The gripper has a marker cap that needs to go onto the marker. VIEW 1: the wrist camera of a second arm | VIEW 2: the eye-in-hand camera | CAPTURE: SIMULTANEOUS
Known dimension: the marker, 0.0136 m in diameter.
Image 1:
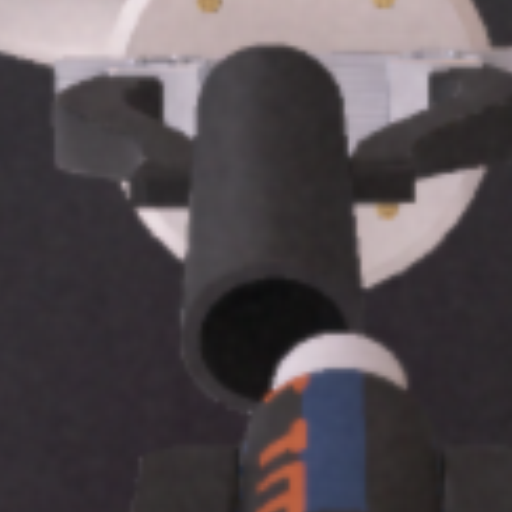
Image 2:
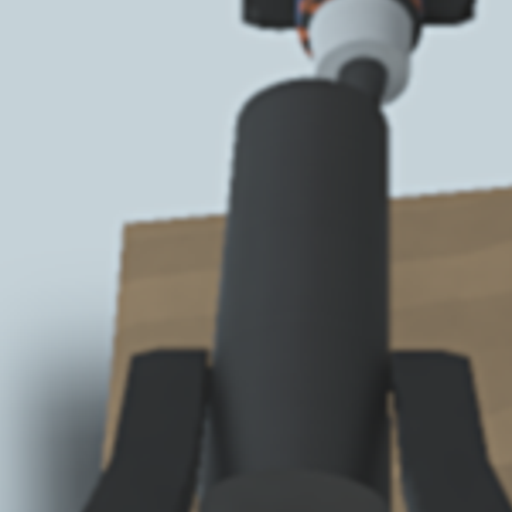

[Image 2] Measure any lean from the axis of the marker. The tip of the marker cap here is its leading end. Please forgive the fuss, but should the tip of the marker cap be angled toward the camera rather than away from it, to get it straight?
No
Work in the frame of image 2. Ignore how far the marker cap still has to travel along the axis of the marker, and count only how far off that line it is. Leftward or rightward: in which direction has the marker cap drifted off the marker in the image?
Leftward
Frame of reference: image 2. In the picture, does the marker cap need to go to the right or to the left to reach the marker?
It needs to go to the right.
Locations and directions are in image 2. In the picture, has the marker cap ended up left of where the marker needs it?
Yes
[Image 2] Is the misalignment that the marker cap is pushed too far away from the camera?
No
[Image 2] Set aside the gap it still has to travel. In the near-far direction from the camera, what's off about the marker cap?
It's too near the camera.
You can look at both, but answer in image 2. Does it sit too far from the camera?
No.
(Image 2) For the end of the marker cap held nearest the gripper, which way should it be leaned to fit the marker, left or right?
right
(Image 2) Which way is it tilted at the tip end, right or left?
right
